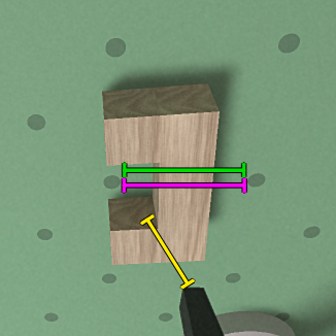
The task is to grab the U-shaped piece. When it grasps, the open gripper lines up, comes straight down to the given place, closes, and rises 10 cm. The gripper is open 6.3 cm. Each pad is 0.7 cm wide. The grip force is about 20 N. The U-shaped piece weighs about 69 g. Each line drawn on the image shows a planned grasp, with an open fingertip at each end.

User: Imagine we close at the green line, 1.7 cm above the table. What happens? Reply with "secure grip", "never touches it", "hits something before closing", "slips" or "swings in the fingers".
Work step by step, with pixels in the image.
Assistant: Open fingertips: (124, 170) and (243, 170)
Way in: clear.
The fingers overlap it by 1.1 cm from their tips.
Width at the pads: 2.7 cm
Once gripped, the pads press on it head-on.
Weight: about 69 g
Center of mass: (163, 180), 1.3 cm horizontally from the middle of where it's gripped
The pads can hold that.
Answer: secure grip
